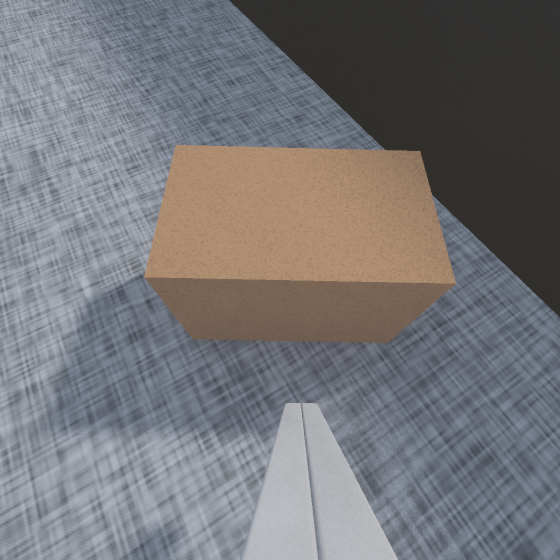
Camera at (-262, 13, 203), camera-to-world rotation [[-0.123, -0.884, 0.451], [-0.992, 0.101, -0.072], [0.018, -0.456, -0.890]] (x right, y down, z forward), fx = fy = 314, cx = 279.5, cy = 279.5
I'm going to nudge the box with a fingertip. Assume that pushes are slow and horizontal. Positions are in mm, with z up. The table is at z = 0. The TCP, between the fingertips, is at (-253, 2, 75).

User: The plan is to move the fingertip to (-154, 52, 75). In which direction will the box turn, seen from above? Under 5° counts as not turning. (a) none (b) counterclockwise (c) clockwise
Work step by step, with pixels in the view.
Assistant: The push goes from (300, 410) to (173, 213).
In the view, it goes mostly up.
The center of mass is at (293, 255). Projected to the push's height, it's at (297, 222).
The push's line passes left of the center of mass.
Pushing up, left of the center of mass, turns it clockwise.
Answer: c

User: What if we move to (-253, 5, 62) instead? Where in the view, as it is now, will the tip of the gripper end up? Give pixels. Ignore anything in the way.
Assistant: (289, 414)

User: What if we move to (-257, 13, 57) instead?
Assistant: (273, 429)

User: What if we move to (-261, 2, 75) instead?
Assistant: (303, 434)
